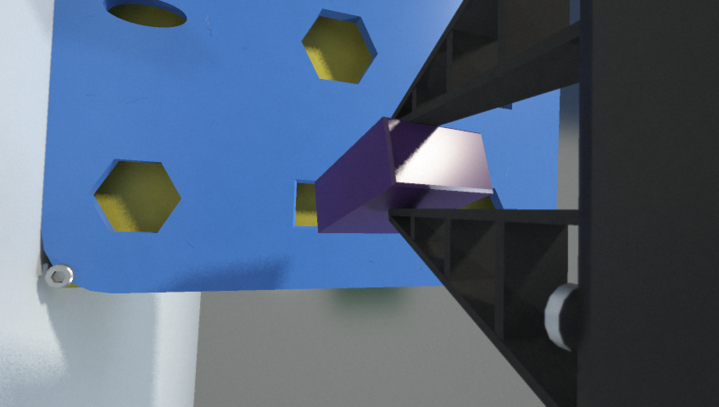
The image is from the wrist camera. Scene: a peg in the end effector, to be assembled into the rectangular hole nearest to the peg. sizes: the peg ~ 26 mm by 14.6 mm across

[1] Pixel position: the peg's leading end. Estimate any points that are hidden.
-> [357, 209]

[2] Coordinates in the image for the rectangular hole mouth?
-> [333, 205]

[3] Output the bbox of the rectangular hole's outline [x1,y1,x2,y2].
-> [295, 181, 369, 228]

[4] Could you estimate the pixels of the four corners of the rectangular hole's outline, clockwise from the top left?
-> [297, 181], [369, 186], [368, 228], [295, 226]

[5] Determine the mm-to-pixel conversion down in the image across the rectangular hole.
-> 2.8

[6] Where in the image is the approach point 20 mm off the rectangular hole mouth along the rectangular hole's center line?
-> [350, 205]

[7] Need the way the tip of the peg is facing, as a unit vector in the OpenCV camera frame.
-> [-0.45, 0.29, 0.84]

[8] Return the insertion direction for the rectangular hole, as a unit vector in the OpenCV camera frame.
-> [-0.32, 0.01, 0.95]

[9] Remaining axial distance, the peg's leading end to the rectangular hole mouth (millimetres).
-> Unclear when looking along the axis: probably 23 to 38 mm. A look from the side would settle it.

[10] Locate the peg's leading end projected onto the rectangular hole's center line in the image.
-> [357, 205]

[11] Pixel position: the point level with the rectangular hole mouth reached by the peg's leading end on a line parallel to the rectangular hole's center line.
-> [333, 209]

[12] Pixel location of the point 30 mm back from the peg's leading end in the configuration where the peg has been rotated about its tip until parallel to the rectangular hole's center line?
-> [400, 210]

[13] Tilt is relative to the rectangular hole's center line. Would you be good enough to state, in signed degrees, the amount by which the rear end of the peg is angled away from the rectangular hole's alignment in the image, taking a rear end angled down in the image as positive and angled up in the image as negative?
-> -17°

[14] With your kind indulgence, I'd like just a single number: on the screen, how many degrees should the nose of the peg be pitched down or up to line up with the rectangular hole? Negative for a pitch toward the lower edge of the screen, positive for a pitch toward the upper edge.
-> +17°

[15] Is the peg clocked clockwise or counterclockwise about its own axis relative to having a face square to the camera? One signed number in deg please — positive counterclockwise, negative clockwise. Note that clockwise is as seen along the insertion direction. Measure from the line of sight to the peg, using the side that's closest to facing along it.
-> -30

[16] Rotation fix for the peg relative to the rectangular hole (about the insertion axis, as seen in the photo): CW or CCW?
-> CW

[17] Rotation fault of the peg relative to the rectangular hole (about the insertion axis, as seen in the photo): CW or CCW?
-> CCW

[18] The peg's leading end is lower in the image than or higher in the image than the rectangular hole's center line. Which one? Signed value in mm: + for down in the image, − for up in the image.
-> +1.2

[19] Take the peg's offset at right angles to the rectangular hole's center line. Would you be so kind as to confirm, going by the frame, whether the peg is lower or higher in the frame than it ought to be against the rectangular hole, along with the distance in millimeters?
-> Lower, 1.2 mm

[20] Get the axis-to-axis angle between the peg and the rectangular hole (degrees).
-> 19°
